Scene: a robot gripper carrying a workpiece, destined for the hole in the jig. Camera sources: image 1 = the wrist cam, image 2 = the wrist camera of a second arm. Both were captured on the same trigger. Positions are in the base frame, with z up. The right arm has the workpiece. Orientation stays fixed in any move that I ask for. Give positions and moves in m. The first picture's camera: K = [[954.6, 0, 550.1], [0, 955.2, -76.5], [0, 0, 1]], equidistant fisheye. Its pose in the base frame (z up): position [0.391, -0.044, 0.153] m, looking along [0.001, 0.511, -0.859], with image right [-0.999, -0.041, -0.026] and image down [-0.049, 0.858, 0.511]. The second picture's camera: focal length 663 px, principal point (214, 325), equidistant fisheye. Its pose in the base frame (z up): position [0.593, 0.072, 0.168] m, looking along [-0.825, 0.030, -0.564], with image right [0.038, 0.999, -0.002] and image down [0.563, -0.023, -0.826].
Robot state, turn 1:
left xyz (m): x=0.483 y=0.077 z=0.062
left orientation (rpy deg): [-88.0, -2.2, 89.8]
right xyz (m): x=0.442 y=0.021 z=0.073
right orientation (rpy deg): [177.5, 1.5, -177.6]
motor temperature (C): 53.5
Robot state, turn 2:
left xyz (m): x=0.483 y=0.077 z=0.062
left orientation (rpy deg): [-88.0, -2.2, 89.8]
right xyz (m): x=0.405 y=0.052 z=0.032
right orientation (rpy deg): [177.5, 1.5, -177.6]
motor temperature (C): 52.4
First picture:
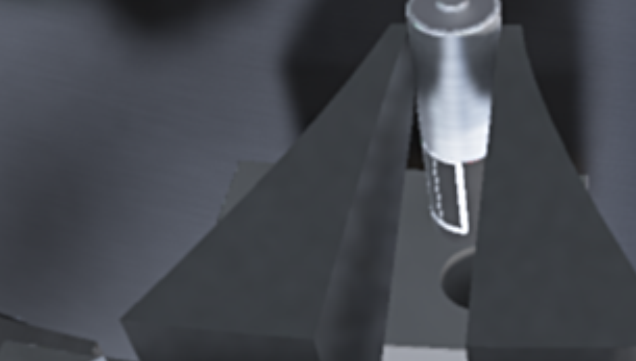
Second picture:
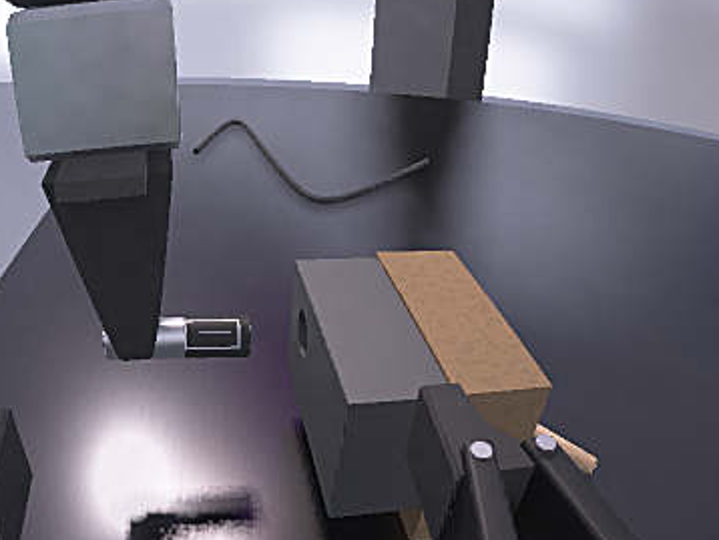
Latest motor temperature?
52.4 C
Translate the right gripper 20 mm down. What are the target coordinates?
x=0.405 y=0.052 z=0.012
